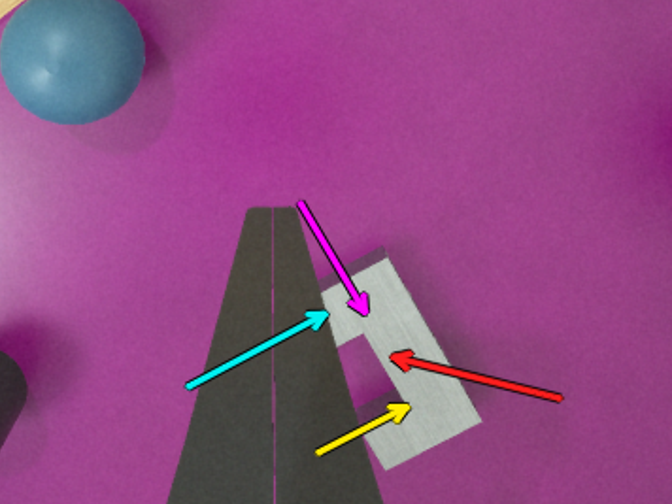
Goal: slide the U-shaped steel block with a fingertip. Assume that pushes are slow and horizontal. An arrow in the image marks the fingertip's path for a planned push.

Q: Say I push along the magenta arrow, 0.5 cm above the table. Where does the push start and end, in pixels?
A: From (300, 203) to (364, 312)

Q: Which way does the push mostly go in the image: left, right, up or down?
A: down

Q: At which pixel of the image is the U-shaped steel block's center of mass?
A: (390, 355)

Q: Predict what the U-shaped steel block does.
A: It slides along with almost no turn.
